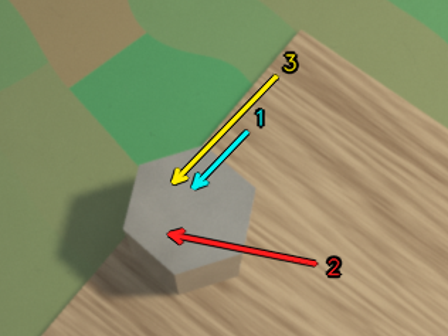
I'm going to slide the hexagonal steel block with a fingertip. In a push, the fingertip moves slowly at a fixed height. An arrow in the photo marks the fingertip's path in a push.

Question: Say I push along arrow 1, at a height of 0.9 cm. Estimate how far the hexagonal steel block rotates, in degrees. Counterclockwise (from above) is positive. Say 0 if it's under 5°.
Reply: 27
